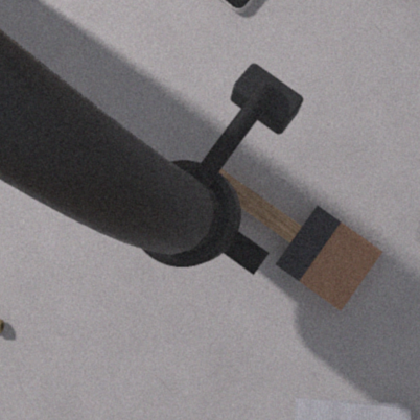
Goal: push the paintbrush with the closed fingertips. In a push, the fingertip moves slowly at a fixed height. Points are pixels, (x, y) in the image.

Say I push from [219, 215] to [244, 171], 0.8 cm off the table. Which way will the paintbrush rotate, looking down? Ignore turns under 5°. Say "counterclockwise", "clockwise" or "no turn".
clockwise
